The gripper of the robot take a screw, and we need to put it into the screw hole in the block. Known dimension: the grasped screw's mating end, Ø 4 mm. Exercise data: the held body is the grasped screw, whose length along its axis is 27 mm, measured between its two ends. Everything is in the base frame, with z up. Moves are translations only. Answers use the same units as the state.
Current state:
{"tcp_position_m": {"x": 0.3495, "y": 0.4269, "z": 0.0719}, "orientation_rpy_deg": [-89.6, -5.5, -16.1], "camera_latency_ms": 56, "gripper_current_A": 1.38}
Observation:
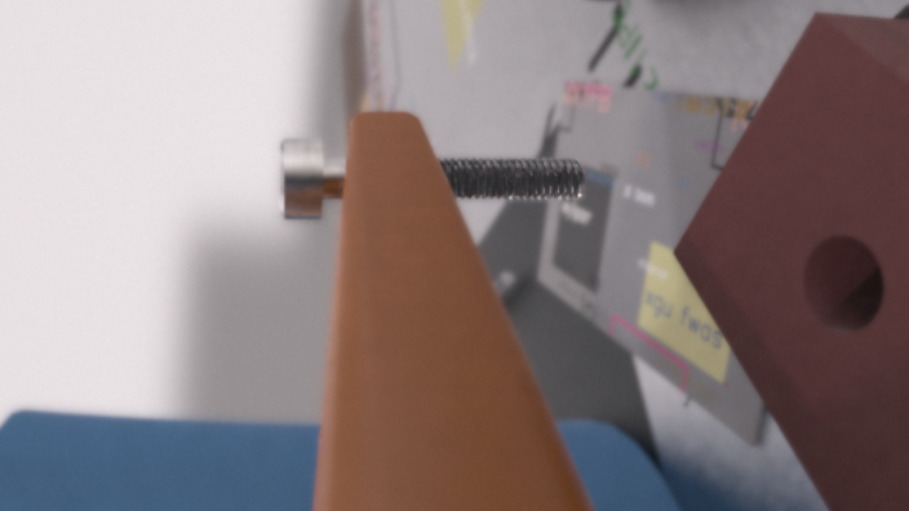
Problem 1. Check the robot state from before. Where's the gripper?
{"x": 0.3495, "y": 0.4269, "z": 0.0719}

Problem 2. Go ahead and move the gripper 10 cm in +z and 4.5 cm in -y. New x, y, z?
{"x": 0.3495, "y": 0.3819, "z": 0.1719}

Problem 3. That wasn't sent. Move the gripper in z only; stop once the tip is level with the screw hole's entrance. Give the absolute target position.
{"x": 0.3495, "y": 0.4269, "z": 0.0680}
